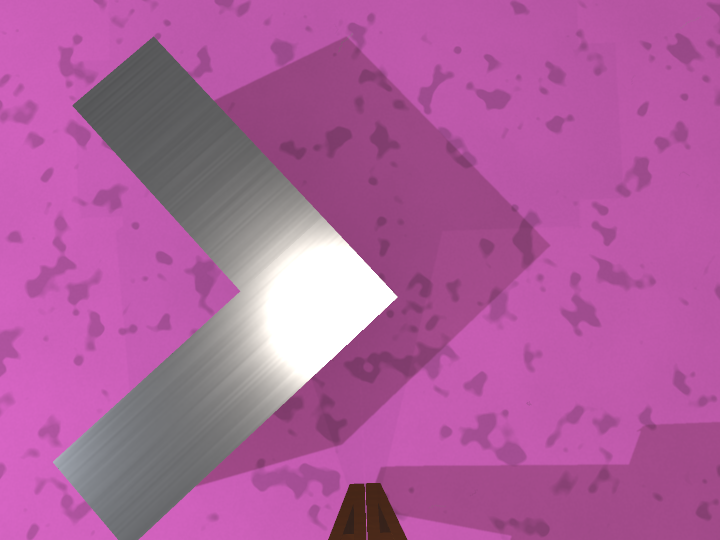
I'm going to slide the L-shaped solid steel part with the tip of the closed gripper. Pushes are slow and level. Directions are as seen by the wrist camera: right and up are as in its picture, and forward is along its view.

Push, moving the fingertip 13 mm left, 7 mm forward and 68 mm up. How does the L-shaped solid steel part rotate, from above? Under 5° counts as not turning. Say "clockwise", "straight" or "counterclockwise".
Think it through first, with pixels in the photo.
The push goes from (365, 500) to (315, 232).
In the photo, it goes mostly up.
The center of mass is at (235, 288). Projected to the push's height, it's at (246, 290).
The push's line passes right of the center of mass.
Pushing up, right of the center of mass, turns it counterclockwise.
Answer: counterclockwise
